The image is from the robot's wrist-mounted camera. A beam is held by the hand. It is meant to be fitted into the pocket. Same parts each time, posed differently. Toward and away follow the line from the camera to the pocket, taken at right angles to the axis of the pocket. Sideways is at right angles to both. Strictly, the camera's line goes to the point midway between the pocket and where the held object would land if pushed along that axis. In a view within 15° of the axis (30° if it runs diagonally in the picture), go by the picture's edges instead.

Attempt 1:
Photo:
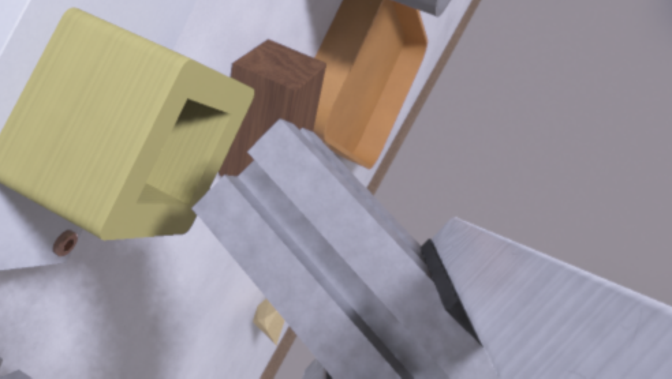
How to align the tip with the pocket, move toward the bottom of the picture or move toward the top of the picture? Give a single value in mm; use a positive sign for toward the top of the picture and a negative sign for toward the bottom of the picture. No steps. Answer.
-3.5
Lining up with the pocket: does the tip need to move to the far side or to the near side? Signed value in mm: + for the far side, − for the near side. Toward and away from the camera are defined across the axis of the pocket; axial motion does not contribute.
9.1
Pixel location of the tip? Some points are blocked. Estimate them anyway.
(257, 167)
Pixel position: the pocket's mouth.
(187, 154)
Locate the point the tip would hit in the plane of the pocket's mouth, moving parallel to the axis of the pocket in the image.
(177, 128)
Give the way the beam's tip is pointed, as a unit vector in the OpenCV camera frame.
[-0.69, -0.66, 0.29]

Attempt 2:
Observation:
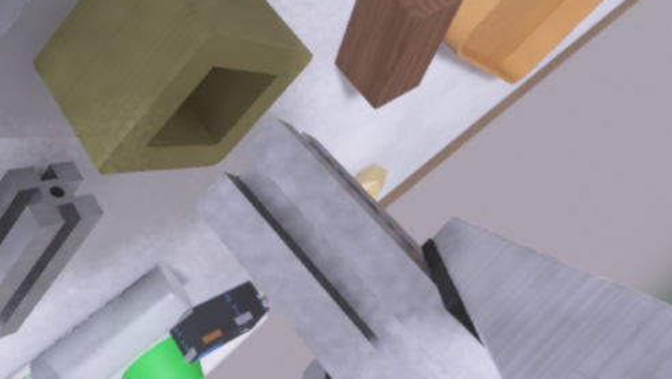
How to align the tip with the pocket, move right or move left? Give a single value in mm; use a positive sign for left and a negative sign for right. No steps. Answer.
0.0
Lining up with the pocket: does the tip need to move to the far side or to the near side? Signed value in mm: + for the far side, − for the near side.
0.0
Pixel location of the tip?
(259, 169)
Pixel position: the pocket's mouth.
(215, 109)
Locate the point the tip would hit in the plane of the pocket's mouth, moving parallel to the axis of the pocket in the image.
(215, 109)
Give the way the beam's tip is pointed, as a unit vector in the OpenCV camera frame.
[-0.68, -0.62, 0.40]

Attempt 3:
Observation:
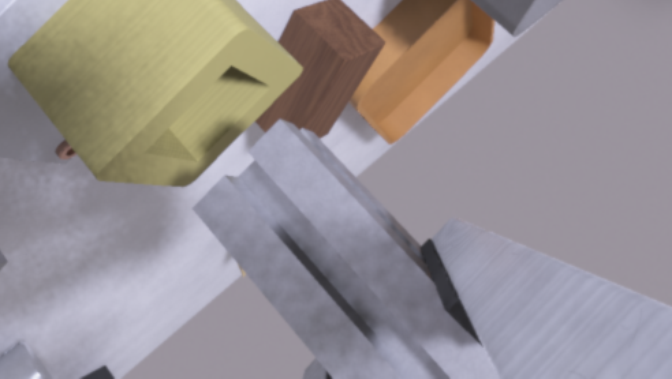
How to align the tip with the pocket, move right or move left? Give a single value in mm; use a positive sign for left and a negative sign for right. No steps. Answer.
0.0
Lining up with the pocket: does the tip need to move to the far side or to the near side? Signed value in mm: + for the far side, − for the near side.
0.0
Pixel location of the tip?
(257, 167)
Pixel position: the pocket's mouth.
(213, 117)
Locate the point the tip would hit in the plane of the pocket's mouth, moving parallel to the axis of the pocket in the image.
(213, 117)
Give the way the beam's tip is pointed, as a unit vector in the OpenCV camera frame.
[-0.69, -0.66, 0.29]

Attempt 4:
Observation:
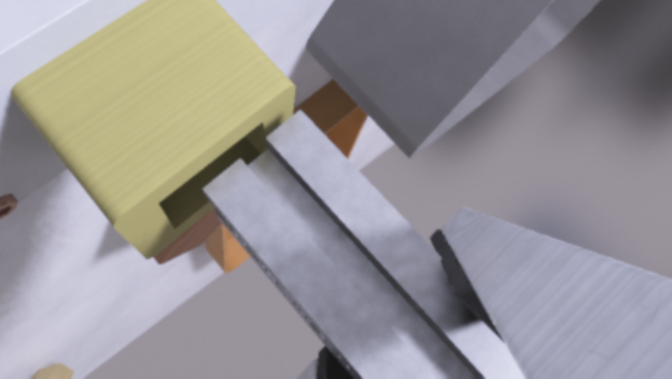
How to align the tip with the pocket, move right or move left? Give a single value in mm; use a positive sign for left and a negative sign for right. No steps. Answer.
6.4
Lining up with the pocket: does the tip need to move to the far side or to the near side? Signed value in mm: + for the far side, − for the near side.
-1.1
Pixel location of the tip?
(258, 167)
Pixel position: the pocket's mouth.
(217, 177)
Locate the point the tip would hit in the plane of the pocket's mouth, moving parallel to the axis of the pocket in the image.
(246, 154)
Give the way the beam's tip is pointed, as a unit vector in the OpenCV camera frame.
[-0.69, -0.66, 0.29]

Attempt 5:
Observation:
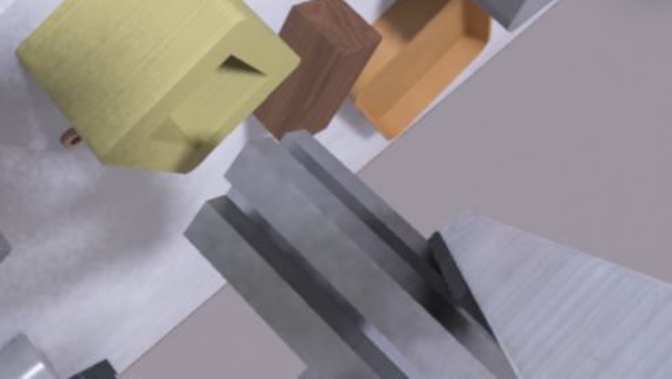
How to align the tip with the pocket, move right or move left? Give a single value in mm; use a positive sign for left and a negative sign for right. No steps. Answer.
-4.1
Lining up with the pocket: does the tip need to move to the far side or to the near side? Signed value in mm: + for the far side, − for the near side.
2.1
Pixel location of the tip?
(247, 178)
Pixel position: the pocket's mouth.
(213, 105)
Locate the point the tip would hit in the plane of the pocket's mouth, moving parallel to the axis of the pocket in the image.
(193, 116)
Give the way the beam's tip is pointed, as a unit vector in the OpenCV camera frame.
[-0.74, -0.61, 0.30]

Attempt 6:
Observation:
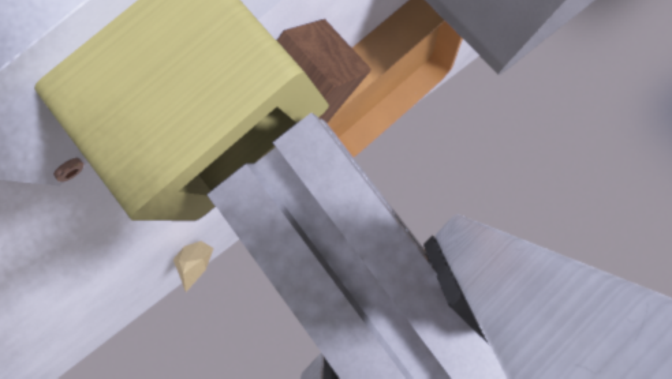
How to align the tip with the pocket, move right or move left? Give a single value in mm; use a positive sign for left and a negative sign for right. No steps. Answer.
3.6
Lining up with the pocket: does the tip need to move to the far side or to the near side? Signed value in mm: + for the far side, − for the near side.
3.9
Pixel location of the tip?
(272, 154)
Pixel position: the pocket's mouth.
(244, 154)
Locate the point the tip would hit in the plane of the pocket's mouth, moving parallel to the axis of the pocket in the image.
(257, 136)
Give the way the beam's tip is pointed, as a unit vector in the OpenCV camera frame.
[-0.62, -0.77, 0.17]

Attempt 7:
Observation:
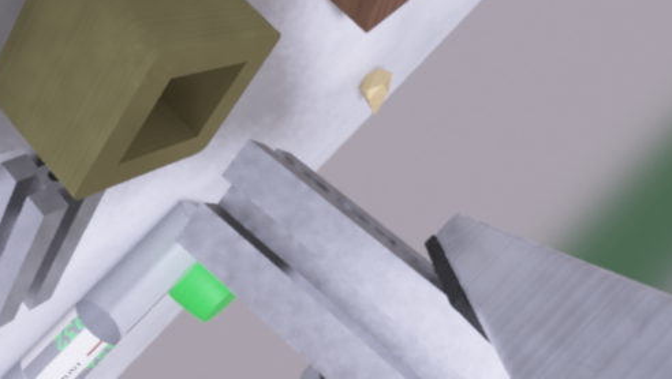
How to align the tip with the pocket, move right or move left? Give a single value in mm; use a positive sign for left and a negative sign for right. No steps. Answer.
-3.0
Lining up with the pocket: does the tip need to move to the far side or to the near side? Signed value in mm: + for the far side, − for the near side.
-3.9
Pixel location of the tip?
(237, 192)
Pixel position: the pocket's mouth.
(185, 110)
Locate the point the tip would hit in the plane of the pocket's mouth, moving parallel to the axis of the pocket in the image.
(178, 127)
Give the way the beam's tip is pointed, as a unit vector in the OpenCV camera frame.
[-0.78, -0.53, 0.34]
